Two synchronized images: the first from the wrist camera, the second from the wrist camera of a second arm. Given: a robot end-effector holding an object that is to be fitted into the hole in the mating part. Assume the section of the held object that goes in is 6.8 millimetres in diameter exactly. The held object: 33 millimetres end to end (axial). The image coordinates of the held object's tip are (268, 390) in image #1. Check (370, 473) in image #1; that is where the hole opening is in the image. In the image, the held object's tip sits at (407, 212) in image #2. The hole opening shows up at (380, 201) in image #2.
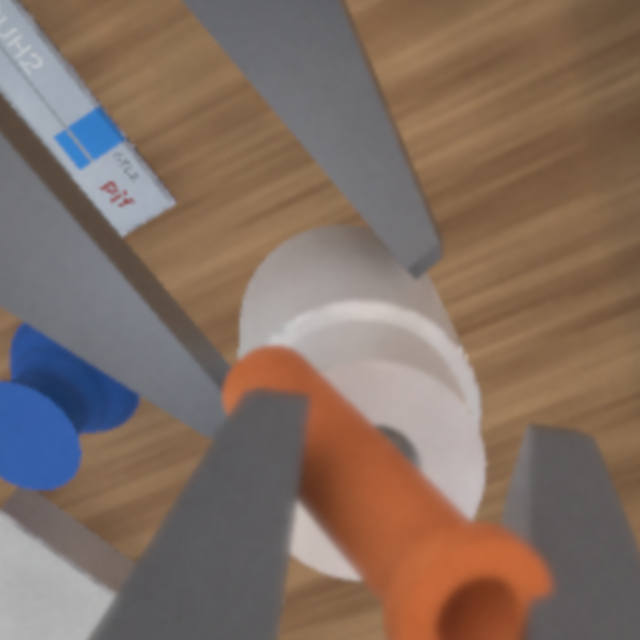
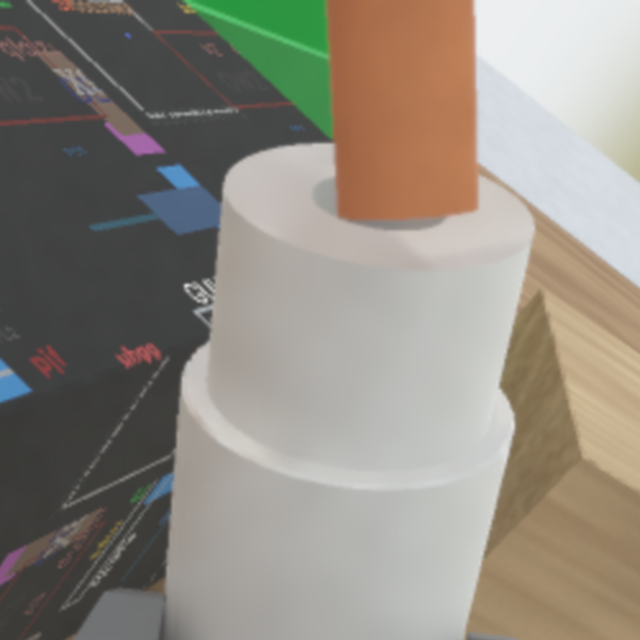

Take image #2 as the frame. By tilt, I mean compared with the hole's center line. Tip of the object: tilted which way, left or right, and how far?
12° to the right
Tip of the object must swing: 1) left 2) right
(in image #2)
1
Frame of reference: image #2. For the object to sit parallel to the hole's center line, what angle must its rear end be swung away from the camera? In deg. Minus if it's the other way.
-16
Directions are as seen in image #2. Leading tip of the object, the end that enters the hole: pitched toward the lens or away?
Toward the lens
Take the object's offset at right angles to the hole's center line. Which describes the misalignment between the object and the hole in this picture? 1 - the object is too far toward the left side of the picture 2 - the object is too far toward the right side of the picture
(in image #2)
2
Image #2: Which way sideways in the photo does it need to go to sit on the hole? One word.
left
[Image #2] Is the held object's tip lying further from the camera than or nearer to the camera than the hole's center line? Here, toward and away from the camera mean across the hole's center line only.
nearer
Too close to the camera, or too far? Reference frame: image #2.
Too close.
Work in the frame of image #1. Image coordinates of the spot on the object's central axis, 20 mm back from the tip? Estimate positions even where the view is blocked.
(381, 512)
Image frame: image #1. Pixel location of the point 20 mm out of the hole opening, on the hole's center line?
(392, 584)
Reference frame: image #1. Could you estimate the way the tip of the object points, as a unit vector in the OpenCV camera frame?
[-0.44, -0.34, 0.83]
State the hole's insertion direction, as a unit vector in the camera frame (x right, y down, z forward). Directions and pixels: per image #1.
[-0.13, -0.27, 0.96]
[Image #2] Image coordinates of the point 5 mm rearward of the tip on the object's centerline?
(403, 101)
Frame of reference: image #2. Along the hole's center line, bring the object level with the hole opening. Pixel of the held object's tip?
(394, 287)
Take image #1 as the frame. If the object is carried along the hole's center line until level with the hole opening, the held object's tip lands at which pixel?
(268, 374)
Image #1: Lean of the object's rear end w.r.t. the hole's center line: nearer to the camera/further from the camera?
further
